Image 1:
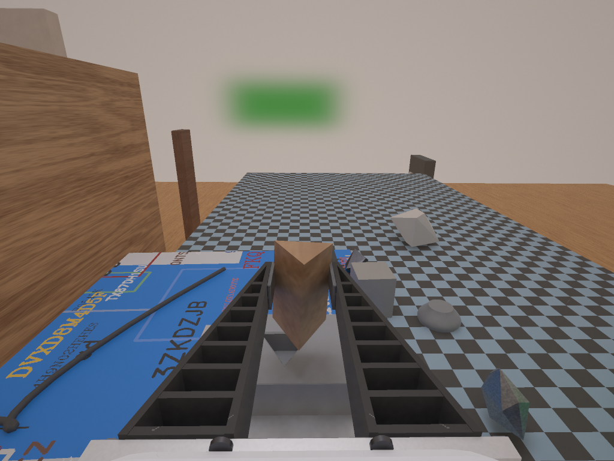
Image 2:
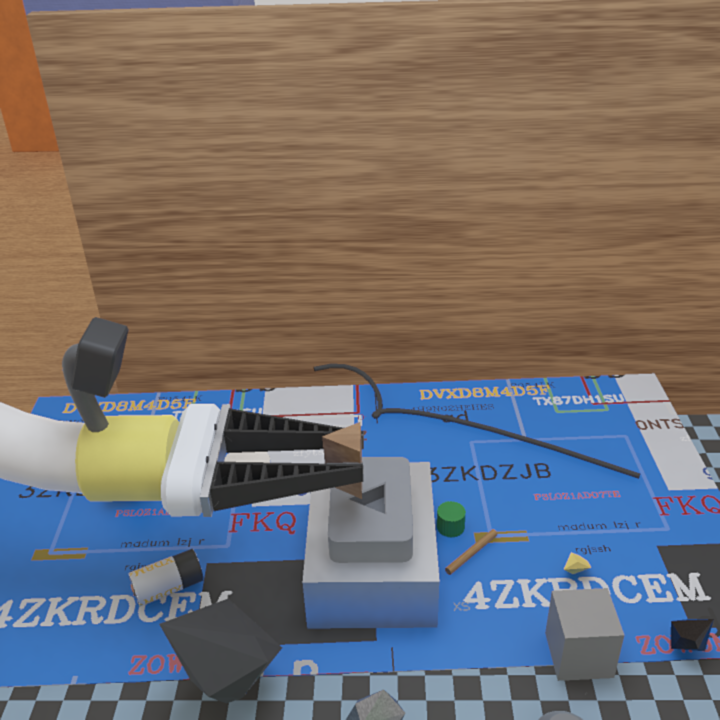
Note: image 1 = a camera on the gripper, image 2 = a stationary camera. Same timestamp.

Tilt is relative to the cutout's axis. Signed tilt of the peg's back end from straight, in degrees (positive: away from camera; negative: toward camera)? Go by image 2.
-3°
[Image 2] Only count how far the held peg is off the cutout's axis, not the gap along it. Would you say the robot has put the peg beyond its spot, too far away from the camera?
No
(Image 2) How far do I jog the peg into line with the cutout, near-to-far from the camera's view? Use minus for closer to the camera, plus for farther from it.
+7.4 mm
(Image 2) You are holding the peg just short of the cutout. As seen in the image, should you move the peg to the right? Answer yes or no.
Yes
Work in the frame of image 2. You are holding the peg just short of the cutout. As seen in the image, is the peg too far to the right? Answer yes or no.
No
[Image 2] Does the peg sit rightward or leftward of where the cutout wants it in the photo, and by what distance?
Leftward, 15.6 mm
